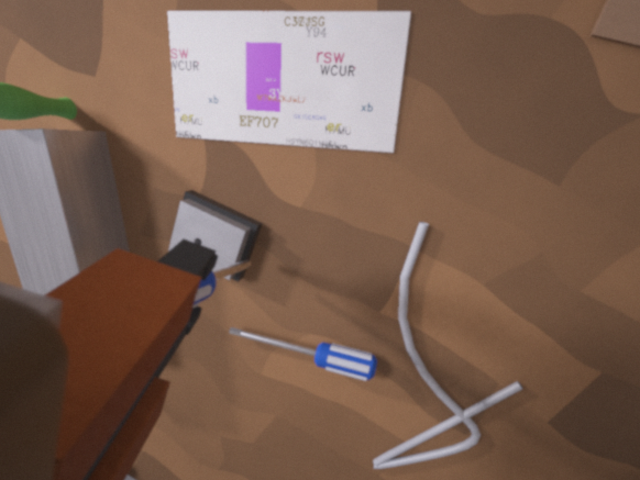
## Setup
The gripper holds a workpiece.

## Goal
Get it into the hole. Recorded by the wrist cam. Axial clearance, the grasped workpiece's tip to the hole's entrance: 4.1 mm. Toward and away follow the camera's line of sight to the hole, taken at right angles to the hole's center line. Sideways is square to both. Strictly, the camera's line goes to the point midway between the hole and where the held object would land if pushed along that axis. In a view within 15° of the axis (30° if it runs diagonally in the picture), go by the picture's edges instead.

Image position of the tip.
x=247, y=263
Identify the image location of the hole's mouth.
x=198, y=242
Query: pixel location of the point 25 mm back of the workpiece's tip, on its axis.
x=234, y=268
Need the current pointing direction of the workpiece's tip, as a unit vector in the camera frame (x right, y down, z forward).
[0.10, -0.11, 0.99]
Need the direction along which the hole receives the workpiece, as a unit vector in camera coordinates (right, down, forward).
[0.21, -0.31, 0.93]
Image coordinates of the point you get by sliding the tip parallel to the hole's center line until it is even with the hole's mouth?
x=250, y=261
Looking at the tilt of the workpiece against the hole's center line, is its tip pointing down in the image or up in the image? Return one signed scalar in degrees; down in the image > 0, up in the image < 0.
+7
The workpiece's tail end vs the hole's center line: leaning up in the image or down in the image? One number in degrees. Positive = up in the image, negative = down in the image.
+7
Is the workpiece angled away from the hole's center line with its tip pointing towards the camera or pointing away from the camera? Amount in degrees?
11° away
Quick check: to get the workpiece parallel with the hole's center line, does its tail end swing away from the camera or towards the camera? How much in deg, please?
11° away
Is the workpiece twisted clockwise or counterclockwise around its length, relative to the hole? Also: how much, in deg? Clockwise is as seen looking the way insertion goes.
Unclear from this view: somewhere between 33° clockwise and 6° counterclockwise. I'd look again from closer, or from another side.
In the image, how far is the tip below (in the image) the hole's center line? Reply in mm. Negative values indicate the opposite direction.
+30.5
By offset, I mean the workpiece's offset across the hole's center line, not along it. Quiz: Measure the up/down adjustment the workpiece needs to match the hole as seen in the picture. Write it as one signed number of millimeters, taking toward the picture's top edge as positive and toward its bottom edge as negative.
+30.5 mm
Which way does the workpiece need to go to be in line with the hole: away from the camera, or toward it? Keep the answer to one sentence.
It needs to go away from the camera.
